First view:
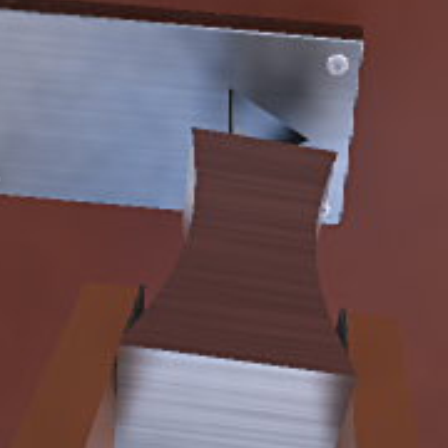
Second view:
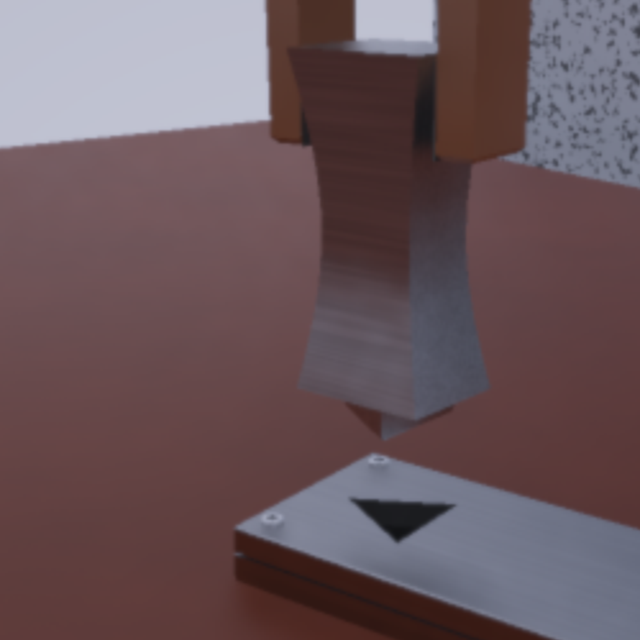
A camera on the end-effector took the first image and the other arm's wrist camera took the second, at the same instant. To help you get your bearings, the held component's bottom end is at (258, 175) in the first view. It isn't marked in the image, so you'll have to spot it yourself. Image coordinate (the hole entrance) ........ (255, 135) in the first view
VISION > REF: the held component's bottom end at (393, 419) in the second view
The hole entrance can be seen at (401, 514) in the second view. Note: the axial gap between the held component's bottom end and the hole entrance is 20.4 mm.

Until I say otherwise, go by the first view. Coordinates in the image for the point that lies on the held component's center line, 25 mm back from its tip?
(251, 238)
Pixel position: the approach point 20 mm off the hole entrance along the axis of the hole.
(246, 173)
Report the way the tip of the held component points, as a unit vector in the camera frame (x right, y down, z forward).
[0.01, -0.57, 0.82]
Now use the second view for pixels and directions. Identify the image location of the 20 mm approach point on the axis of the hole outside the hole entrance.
(405, 424)
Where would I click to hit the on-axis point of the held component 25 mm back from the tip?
(393, 296)
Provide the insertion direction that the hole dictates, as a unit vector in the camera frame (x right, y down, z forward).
[-0.03, 0.90, 0.44]
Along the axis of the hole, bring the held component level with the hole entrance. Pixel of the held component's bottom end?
(389, 510)
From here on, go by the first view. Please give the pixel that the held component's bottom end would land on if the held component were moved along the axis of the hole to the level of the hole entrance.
(267, 136)
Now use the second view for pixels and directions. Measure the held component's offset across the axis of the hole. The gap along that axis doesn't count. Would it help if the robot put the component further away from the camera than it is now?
No
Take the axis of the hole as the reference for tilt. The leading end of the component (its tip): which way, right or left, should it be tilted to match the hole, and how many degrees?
Left, 2°
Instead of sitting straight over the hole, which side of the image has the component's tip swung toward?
Right
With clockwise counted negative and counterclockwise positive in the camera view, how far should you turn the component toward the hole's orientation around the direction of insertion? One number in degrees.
+6°
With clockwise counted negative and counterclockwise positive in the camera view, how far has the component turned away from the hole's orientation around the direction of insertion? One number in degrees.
-6°
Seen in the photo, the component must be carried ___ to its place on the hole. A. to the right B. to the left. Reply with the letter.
A
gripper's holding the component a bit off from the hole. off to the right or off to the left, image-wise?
to the left
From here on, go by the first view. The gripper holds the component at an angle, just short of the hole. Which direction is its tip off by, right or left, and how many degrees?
Left, 2 degrees
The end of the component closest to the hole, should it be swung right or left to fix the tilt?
It should be swung right.
